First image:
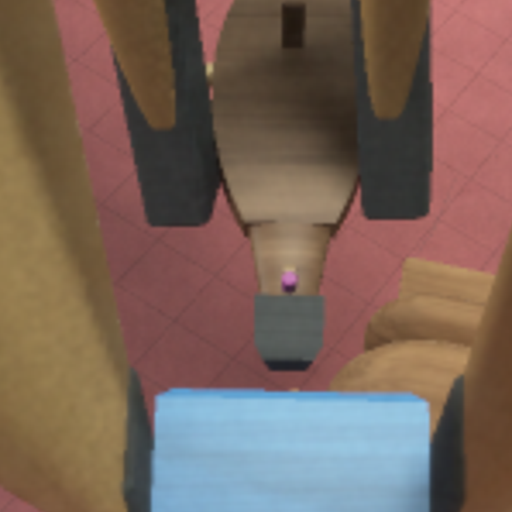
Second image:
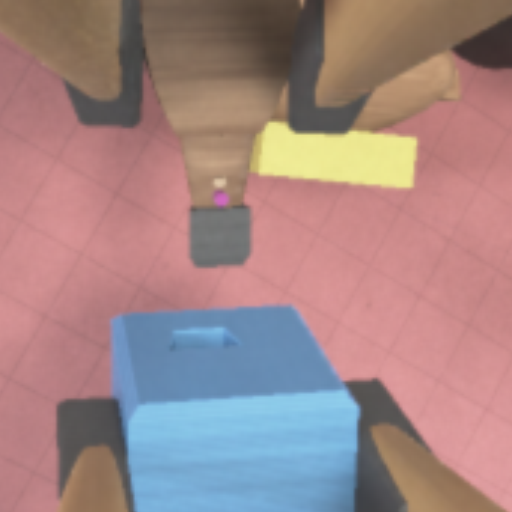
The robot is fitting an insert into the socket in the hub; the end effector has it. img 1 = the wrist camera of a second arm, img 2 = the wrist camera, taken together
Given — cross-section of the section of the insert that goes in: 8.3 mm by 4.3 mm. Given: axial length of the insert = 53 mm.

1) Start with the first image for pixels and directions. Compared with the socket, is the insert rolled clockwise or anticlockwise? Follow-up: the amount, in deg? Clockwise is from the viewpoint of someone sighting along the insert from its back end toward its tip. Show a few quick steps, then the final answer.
Across its tip, its midline runs from (262, 365) to (313, 365)
Matched to the socket, that would run from (262, 365) to (313, 365)
So it's rolled about 0°
So: 0°
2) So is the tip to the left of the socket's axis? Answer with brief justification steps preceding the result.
Tip at (288, 365), socket at (269, 450)
Gap along the axis ≈ 10.7 mm
Pushed straight in, it lands at (286, 450)
Its miss has a component of 16.6 px to the right
Scale that way ≈ 8.54 px/mm
Offset = 16.6 / 8.54 = 1.9 mm
So: No
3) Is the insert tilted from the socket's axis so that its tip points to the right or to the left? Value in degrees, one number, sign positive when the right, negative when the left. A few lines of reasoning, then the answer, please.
Tip at (288, 365)
30 mm back along its center line: (290, 141)
If it were straight, that would be at (292, 141)
The difference has a component of 1.7 px to the left
At about 8.03 px/mm, that's 1.7 / 8.03 = 0.2 mm
Its back end leans asin(0.2 / 30) = 0° that way
So: 0
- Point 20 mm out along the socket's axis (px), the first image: (273, 294)
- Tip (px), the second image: (217, 262)
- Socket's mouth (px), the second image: (202, 338)
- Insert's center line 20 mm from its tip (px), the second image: (217, 114)
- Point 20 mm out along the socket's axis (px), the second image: (203, 195)
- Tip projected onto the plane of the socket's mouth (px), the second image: (216, 337)
